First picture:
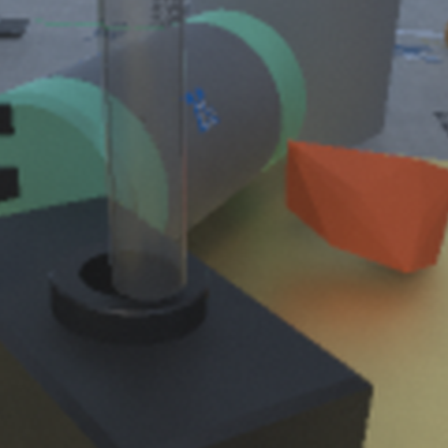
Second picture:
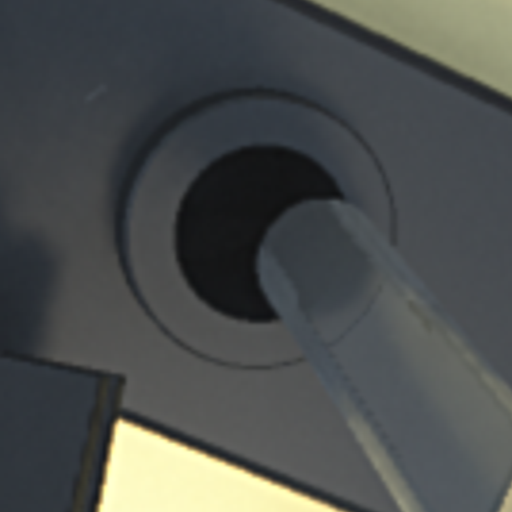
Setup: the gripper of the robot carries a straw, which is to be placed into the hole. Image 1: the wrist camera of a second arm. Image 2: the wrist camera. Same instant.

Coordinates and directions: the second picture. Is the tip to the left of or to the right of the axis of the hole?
Right
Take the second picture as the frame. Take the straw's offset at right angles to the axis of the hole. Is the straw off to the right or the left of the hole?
It's off to the right.
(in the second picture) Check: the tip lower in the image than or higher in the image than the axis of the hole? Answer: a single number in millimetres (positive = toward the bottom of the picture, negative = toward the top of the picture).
+2
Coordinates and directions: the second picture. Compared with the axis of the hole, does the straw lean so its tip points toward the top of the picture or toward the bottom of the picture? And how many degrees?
6° up
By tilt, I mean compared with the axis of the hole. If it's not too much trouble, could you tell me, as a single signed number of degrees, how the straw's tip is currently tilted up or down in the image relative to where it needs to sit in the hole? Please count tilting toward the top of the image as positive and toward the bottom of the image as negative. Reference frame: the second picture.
+6°
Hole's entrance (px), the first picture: [130, 273]
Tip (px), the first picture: [149, 279]
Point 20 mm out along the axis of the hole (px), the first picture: [135, 146]
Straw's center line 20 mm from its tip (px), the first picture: [145, 152]
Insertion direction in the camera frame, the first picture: [-0.06, 0.89, 0.45]
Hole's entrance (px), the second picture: [262, 233]
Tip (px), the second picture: [321, 261]
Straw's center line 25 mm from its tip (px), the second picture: [390, 356]
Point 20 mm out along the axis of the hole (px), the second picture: [314, 278]
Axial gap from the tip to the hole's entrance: 1 mm
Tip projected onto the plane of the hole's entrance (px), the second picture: [317, 258]
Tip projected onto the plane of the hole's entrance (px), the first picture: [149, 288]
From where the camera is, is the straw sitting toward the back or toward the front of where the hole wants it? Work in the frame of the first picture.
front
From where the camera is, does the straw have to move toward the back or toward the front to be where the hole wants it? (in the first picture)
back
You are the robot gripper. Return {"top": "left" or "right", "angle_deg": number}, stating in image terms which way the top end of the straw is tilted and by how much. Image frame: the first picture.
{"top": "left", "angle_deg": 4}
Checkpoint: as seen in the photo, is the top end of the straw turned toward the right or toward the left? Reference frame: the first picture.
left
